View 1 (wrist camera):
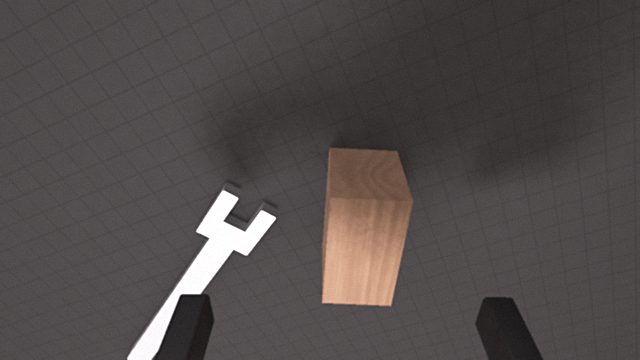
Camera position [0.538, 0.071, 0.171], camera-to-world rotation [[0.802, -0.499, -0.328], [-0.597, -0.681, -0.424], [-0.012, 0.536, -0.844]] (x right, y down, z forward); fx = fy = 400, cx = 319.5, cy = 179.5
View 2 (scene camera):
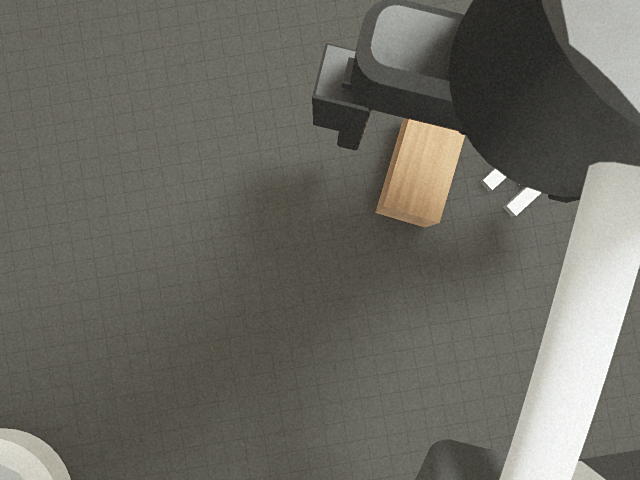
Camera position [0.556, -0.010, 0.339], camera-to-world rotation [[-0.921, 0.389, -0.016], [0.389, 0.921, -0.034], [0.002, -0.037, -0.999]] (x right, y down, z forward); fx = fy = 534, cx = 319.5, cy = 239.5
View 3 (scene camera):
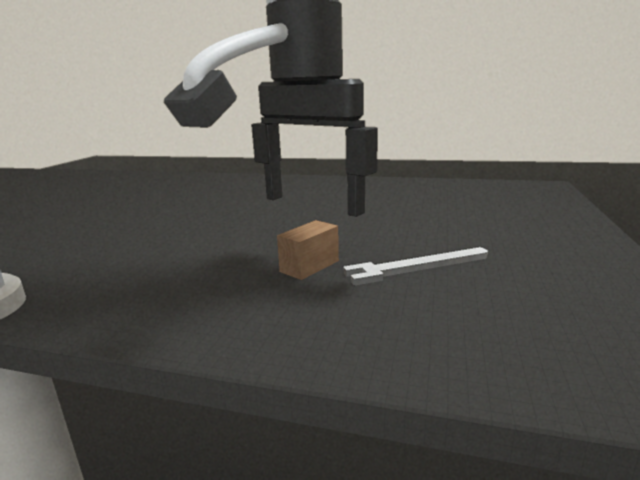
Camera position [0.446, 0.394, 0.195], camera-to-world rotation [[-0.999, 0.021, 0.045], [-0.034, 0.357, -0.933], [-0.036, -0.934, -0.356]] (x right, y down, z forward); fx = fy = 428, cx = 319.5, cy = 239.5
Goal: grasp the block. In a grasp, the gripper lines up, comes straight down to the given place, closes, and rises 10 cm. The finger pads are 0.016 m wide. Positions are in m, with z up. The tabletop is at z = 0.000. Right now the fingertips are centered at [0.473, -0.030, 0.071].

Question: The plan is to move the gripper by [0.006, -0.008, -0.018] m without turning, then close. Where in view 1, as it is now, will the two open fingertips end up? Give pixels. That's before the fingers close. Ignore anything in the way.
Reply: [248, 276] and [487, 279]

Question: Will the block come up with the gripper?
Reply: No

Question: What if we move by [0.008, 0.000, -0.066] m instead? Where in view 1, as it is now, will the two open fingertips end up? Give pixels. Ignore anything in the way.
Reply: [255, 194] and [451, 196]

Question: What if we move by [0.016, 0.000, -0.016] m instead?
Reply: [251, 258] and [502, 261]
